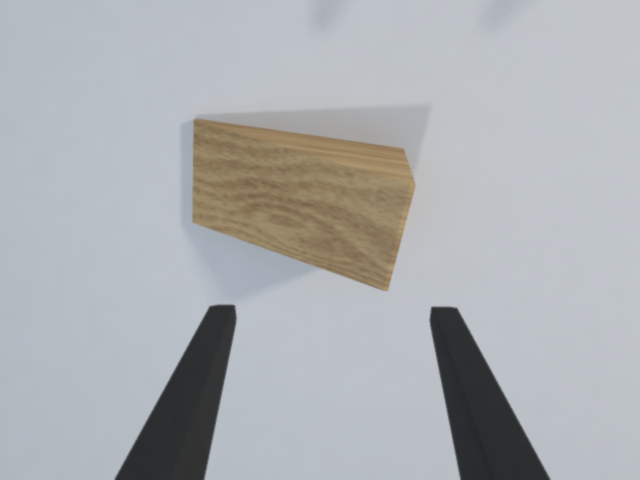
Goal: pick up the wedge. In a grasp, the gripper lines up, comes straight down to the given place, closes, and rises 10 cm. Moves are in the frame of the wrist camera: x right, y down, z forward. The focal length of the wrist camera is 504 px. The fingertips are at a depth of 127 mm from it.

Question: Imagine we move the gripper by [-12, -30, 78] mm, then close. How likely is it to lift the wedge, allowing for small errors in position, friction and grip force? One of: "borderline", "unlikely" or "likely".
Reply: unlikely

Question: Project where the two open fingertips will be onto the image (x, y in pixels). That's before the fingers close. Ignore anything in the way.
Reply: [238, 211] and [359, 211]

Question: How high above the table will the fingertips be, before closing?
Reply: 19 mm
